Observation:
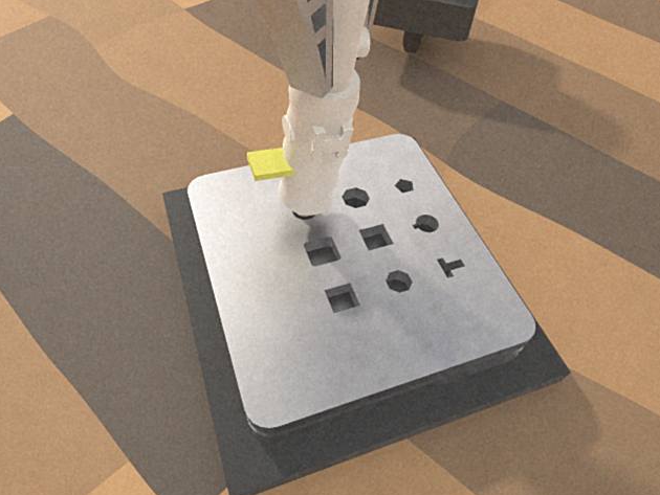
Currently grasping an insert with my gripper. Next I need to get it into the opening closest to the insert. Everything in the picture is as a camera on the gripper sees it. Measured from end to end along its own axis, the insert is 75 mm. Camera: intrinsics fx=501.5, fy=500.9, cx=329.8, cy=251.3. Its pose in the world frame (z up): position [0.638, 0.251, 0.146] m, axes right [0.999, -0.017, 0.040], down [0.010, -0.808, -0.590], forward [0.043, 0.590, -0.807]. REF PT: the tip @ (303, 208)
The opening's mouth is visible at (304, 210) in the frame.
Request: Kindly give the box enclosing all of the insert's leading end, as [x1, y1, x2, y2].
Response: [293, 200, 313, 216]
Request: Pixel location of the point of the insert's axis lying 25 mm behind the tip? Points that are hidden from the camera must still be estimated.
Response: (313, 153)
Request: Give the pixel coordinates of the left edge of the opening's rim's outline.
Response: (293, 210)
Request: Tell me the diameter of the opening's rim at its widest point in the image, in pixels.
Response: 23
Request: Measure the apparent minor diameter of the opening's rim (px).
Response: 17
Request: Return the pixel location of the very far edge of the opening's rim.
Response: (304, 201)
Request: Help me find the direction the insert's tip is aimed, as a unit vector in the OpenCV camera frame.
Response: [-0.15, 0.56, 0.81]
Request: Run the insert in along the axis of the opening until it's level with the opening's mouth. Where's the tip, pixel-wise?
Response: (303, 210)
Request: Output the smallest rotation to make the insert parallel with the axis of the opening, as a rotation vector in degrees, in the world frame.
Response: [-2, -6, 0]
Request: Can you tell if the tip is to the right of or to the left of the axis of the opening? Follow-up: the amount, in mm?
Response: 0.2 mm left
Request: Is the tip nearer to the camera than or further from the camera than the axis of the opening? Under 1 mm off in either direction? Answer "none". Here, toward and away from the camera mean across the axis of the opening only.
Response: none
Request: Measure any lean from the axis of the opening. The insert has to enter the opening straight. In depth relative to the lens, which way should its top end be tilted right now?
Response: Away from the lens
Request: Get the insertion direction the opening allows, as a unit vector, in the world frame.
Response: [0.00, 0.00, -1.00]
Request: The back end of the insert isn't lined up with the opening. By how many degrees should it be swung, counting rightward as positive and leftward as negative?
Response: -6°
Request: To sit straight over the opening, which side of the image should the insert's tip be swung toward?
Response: Right
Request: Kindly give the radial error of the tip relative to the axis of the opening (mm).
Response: 0.2
